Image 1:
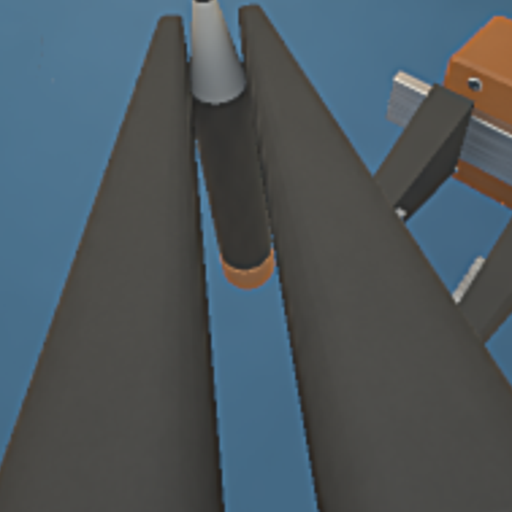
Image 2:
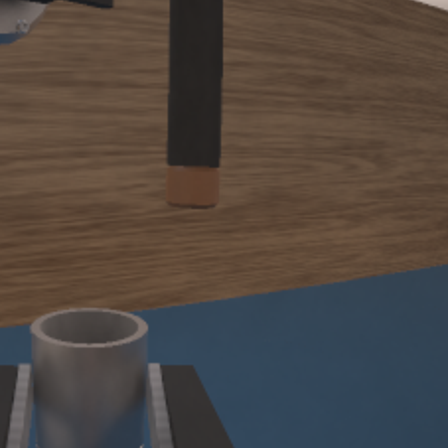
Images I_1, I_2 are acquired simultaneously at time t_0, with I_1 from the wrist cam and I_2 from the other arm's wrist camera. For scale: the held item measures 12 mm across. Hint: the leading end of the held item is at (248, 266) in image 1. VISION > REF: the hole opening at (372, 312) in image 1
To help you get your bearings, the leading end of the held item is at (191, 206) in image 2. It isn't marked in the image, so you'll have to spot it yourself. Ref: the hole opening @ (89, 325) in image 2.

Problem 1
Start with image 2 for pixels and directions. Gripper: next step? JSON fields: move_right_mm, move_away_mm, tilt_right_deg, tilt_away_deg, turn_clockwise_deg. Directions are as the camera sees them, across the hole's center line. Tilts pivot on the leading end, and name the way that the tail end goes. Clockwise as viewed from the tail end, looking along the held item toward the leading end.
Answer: {"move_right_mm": -21.2, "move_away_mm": -19.8, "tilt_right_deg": -1, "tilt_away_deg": -1, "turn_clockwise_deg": 0}
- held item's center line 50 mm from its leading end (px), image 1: (225, 129)
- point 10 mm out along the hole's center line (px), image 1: (374, 291)
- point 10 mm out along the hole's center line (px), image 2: (89, 277)
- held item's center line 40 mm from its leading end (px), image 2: (196, 29)
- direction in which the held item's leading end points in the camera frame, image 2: [-0.02, 0.98, 0.20]
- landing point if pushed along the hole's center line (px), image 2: (188, 299)
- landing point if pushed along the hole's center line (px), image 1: (254, 312)
